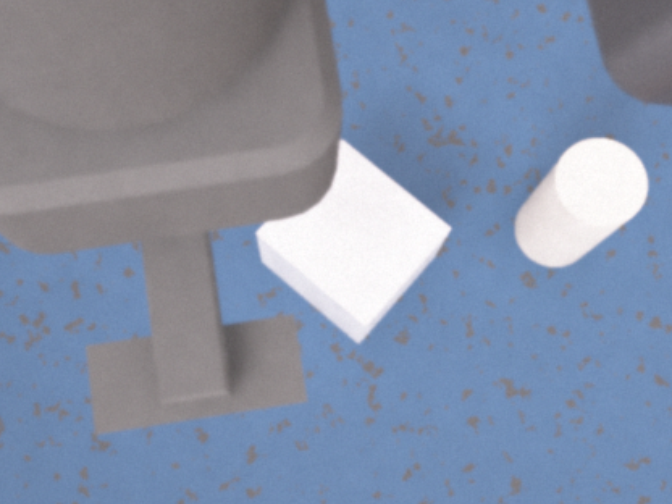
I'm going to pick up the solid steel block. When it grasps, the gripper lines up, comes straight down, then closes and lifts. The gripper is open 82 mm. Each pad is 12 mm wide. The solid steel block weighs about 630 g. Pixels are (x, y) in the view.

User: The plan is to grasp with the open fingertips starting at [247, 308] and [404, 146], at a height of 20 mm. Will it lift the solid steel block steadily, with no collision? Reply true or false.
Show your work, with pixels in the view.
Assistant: Way in: clear.
The fingers overlap it by 18 mm from their tips.
Width at the pads: 43 mm
Once gripped, the pads press on it head-on.
Weight: about 630 g
Center of mass: [350, 246], 11 mm horizontally from the middle of where it's gripped
The pads can hold that.
Answer: true
